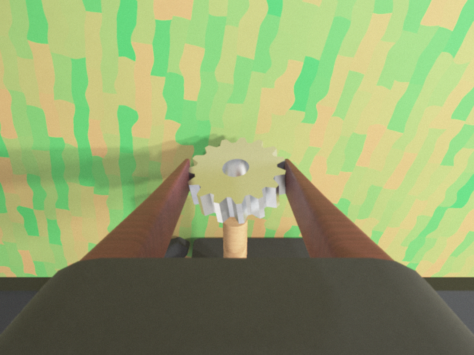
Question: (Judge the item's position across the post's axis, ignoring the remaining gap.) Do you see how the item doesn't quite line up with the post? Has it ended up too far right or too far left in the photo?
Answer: It's ended up too far right.
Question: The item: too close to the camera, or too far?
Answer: Too far
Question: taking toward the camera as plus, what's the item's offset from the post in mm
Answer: -7.6 mm
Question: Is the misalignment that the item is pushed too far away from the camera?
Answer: Yes
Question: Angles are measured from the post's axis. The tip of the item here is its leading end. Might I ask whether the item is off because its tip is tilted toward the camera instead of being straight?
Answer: No
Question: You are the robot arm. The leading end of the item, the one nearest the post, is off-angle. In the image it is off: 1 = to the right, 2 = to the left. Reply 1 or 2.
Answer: 1
